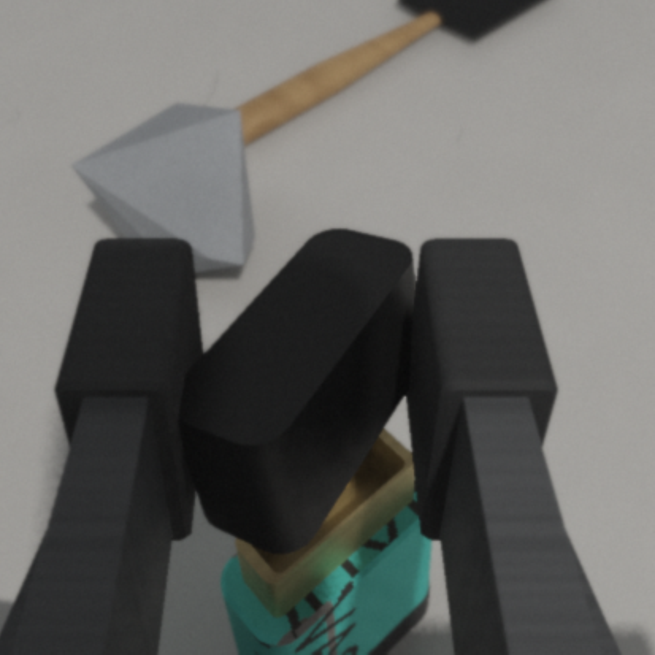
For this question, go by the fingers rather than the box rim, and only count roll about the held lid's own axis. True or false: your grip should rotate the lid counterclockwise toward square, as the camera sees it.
True
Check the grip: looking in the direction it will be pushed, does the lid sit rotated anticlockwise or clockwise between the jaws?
It sits rotated clockwise between the jaws.
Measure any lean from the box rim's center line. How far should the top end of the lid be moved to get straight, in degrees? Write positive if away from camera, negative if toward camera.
-9.3°
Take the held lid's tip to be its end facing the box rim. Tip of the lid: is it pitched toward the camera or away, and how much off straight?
Toward, 9.3°
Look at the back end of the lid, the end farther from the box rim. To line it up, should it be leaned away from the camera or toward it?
Toward it
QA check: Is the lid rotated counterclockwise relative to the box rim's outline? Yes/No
Yes
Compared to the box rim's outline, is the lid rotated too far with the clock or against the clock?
against
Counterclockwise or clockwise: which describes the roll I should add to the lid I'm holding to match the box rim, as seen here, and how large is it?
Clockwise, 18.7°.
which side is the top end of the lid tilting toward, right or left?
left
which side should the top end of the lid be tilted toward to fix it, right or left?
right
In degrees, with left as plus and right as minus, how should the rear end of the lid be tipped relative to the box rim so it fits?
-4.9°
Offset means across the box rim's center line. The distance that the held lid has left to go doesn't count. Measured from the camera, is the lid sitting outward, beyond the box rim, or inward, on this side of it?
Inward
